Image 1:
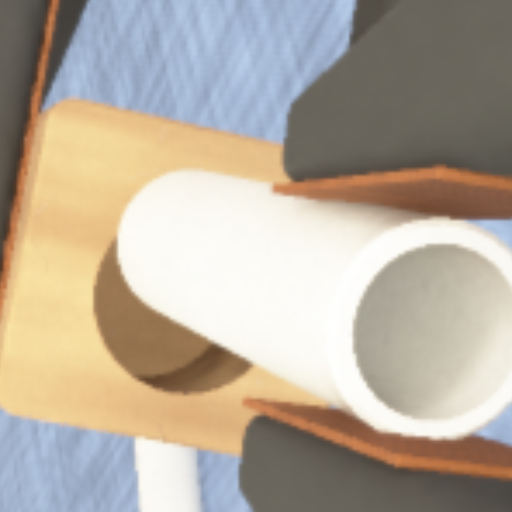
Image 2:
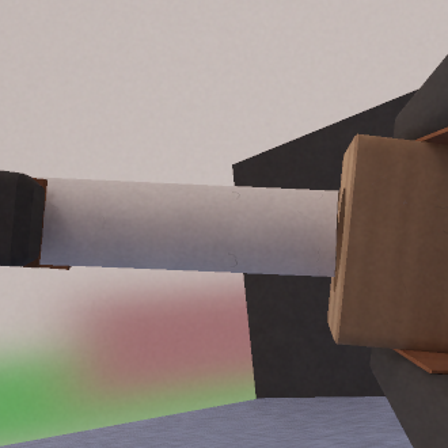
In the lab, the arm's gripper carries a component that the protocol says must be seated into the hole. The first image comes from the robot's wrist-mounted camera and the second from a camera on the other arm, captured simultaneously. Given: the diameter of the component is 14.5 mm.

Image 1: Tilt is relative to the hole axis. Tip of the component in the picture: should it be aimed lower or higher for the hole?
lower
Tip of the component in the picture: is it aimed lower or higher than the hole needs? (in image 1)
higher
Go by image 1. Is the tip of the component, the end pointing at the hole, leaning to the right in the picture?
No
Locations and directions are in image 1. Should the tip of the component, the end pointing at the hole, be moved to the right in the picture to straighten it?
Yes
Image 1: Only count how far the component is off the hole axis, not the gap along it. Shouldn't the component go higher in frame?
No
